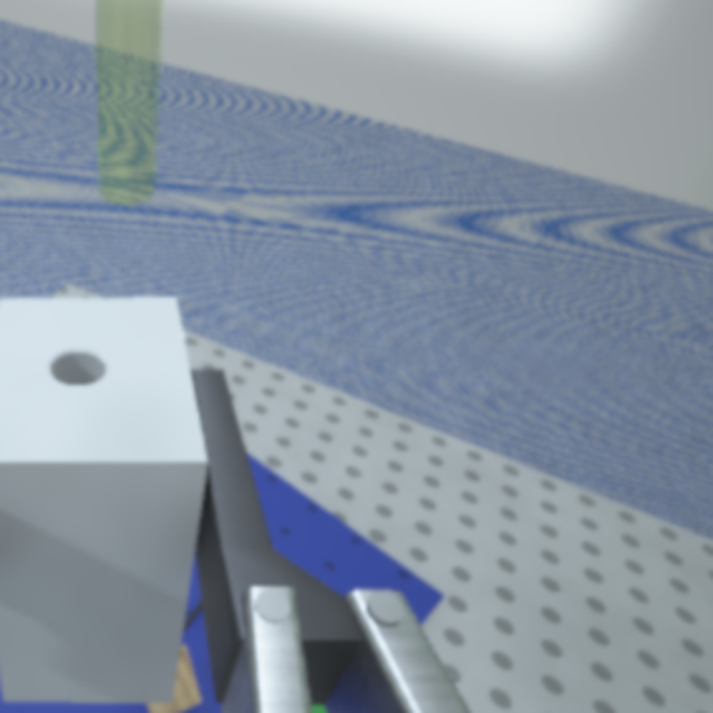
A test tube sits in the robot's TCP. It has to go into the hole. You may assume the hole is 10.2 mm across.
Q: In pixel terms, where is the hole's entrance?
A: (78, 366)
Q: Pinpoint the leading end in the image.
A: (127, 193)
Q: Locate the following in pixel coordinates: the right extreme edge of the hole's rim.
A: (106, 366)
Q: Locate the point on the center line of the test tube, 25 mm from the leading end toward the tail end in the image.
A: (129, 34)
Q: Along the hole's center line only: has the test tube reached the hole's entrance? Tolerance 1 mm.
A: no
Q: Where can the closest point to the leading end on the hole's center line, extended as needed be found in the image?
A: (76, 224)
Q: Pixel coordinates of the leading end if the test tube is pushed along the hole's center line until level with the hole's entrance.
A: (122, 331)
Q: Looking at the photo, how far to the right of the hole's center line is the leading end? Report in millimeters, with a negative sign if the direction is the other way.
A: 8
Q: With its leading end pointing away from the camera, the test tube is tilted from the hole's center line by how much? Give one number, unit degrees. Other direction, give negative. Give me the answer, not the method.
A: 2
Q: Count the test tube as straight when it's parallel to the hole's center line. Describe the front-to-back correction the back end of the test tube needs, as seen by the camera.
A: Leaning away from the camera
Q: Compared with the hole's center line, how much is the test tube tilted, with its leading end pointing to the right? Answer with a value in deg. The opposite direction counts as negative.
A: 1
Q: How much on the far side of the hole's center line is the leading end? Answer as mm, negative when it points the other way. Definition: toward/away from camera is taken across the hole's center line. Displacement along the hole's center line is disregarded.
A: 12
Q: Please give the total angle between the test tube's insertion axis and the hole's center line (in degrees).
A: 3°
